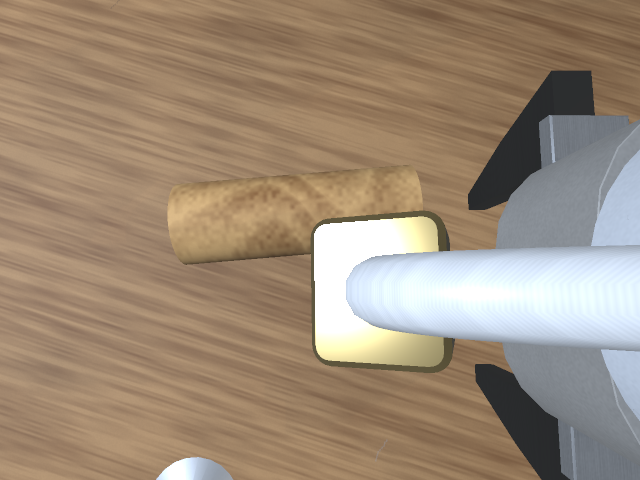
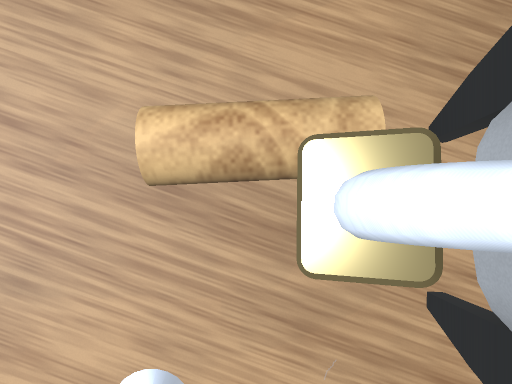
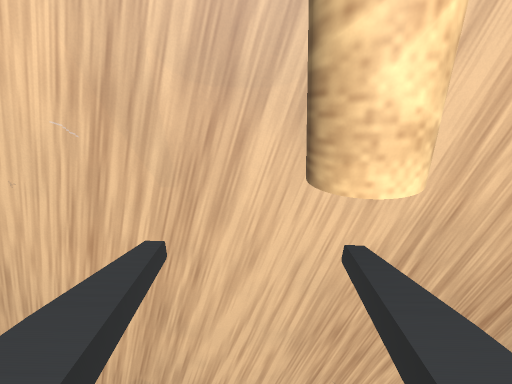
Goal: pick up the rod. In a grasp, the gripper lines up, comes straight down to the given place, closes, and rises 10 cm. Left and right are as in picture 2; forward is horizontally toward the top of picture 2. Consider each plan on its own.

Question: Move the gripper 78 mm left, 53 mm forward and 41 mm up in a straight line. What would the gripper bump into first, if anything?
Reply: Nothing

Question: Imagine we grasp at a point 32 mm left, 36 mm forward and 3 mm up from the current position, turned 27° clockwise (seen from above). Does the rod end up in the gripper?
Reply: No

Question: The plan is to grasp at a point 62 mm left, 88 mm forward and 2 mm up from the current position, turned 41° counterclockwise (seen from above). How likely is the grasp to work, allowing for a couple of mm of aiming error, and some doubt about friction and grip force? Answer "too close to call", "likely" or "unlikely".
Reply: unlikely

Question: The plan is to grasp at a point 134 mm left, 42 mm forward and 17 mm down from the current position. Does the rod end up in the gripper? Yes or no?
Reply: Yes

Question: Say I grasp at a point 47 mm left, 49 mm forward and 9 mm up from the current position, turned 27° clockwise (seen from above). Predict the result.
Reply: It slips out of the fingers as they lift.

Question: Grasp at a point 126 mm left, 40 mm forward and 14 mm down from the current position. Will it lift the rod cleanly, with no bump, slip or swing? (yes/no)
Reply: yes

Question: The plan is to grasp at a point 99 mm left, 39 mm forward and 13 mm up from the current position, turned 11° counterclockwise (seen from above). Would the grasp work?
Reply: No

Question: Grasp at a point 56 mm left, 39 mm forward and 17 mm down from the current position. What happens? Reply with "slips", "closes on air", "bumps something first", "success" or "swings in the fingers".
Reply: success

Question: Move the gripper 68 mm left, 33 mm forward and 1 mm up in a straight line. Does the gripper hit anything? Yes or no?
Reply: Yes

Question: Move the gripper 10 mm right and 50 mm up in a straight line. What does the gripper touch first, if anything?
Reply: Nothing

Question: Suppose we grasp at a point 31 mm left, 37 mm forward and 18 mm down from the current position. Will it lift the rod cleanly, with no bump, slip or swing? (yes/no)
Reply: yes

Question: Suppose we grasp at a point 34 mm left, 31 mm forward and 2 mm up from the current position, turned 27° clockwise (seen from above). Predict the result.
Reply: It slips out as the fingers close.

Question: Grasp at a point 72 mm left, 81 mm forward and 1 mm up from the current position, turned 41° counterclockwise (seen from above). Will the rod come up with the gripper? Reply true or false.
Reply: false
